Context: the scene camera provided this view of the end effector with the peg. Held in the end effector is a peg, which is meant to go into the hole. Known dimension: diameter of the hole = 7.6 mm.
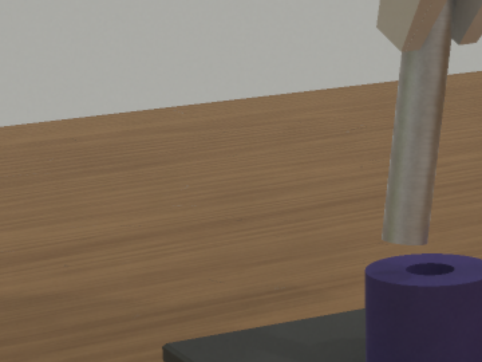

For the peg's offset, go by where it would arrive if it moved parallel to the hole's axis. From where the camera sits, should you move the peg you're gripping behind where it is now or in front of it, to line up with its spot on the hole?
Behind
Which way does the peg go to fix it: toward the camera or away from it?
Away from the camera, 2 mm.
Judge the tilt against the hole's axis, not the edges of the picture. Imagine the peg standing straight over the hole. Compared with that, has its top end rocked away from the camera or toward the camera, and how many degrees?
Away from the camera, 4.3 degrees.
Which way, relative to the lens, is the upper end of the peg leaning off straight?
Away from the lens
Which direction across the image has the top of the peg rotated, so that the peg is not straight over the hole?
Right
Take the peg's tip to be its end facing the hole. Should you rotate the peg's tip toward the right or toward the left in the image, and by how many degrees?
Toward the right, 6.2°
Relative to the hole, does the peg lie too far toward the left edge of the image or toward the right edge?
It lies too far toward the left edge.
